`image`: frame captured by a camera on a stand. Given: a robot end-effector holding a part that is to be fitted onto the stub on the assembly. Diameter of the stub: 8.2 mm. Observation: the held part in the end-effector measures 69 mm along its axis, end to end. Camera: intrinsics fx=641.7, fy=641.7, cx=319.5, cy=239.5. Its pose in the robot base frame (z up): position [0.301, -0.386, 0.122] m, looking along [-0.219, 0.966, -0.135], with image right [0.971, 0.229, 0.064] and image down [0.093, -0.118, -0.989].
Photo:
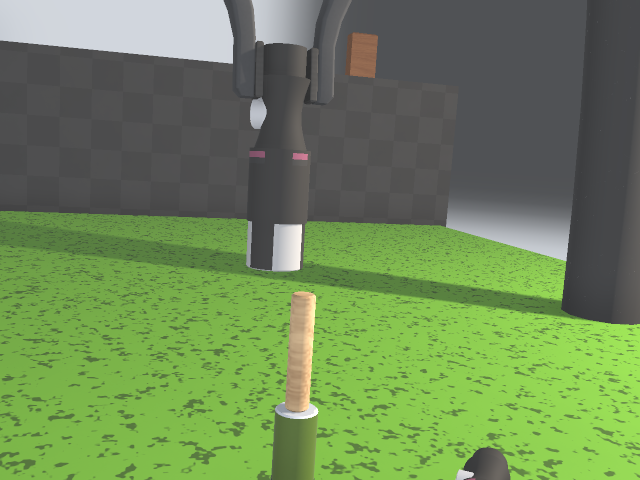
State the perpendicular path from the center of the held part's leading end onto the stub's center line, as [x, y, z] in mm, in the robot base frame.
[8.8, 6.0, 0.0]

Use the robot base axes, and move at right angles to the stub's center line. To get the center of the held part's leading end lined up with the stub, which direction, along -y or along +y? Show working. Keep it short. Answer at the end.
Move right ≈ 10.1 mm, along [0.96, 0.26, 0.00]
Move to the far side ≈ 3.5 mm, along [-0.26, 0.96, 0.00]
y: 10.1 × 0.26 + 3.5 × 0.96 = 6.0 mm
Answer: +y

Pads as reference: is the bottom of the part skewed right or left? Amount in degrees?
0°

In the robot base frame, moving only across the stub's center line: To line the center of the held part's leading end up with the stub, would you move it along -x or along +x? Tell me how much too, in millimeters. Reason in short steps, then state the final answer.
Move right ≈ 10.1 mm, along [0.96, 0.26, 0.00]
Move to the far side ≈ 3.5 mm, along [-0.26, 0.96, 0.00]
x: 10.1 × 0.96 + 3.5 × -0.26 = 8.8 mm
Answer: 8.8 mm +x

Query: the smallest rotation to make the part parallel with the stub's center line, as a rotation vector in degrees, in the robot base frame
[1, 1, 0]
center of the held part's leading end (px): (274,266)
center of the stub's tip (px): (303,293)
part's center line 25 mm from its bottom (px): (278,189)
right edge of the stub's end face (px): (314,294)
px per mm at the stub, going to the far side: 0.7
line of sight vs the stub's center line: 77°
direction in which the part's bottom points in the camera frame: [-0.06, 0.99, 0.12]
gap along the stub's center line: 9.3 mm
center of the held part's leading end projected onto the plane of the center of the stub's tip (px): (273,294)
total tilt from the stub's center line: 1°
